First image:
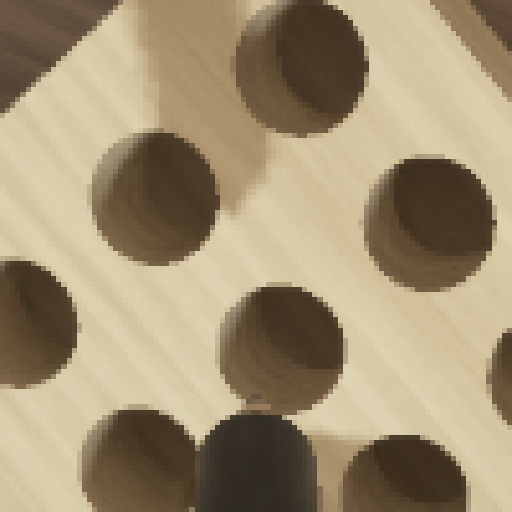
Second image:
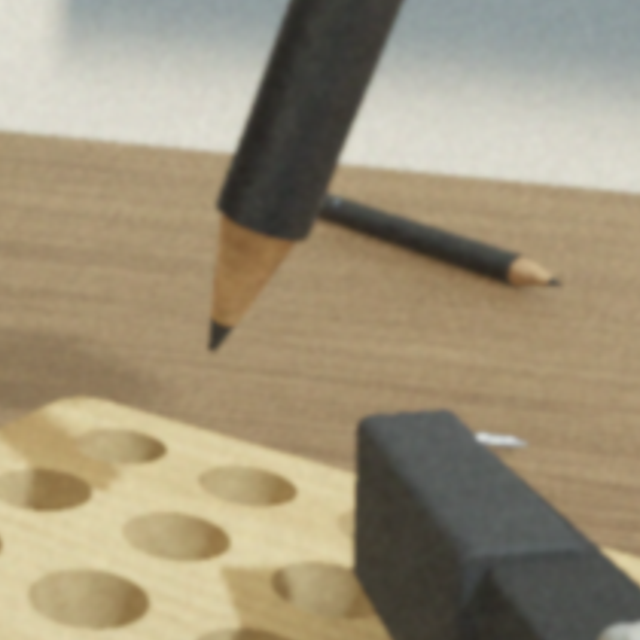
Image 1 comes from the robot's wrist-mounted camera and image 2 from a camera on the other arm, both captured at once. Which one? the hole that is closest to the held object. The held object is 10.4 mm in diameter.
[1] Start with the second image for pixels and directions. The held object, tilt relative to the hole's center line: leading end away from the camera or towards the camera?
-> away
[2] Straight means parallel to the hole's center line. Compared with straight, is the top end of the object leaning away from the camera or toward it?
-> Toward
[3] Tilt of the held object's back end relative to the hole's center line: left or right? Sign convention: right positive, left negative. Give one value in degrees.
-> +13.0
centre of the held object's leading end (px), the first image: (255,401)
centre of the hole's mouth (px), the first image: (280,350)
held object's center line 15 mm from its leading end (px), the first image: (256,465)
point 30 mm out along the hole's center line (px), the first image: (226,408)
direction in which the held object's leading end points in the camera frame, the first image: [-0.01, -0.50, 0.86]
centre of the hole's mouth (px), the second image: (176,535)
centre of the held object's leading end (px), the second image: (212,350)
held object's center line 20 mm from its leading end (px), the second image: (276,181)
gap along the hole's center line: 23.0 mm
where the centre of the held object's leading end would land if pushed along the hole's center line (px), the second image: (189,538)
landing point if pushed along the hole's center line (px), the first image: (294,357)
